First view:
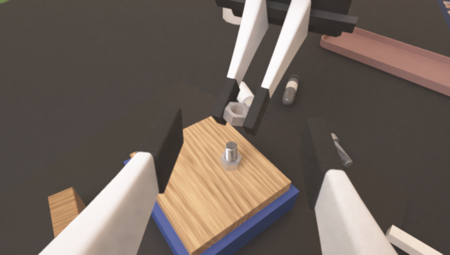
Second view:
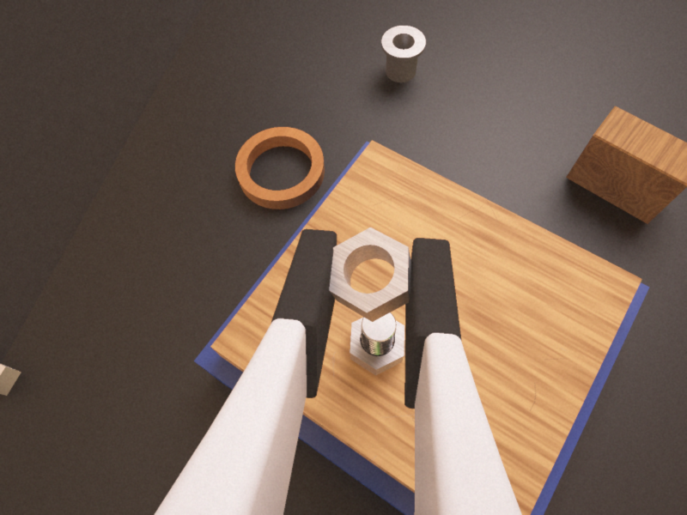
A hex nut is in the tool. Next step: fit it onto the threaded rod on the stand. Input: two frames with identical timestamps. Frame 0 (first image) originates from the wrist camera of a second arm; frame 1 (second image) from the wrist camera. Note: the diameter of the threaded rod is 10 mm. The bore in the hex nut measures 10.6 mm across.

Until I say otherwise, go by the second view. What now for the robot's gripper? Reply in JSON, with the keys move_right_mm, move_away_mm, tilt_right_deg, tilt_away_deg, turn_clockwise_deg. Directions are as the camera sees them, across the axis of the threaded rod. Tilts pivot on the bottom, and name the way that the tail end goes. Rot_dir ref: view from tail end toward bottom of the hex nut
{"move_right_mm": 2.0, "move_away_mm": -0.1, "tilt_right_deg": 8, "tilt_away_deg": 5, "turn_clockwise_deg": 0}
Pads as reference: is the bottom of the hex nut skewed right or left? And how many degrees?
Right, 8°
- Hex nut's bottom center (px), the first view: [235, 118]
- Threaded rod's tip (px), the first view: [231, 145]
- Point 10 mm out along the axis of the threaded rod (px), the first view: [231, 137]
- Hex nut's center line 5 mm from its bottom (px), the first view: [236, 113]
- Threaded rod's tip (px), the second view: [378, 324]
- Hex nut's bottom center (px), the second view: [374, 281]
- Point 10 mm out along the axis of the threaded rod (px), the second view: [380, 312]
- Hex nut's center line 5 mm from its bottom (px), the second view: [371, 274]
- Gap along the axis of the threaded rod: 3.06 cm
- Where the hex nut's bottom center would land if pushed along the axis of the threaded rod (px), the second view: [371, 323]
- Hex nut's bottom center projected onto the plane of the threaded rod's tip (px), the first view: [233, 146]
